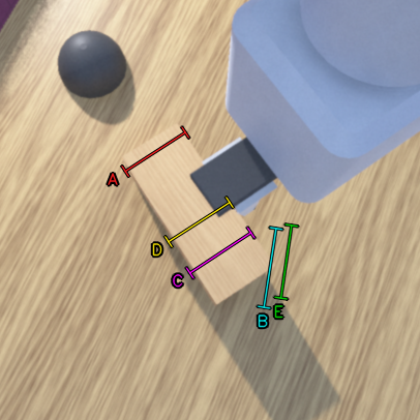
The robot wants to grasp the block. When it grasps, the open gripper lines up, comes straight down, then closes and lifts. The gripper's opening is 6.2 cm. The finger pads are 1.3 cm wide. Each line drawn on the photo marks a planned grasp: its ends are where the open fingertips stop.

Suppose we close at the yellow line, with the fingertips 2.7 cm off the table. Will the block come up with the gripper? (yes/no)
yes
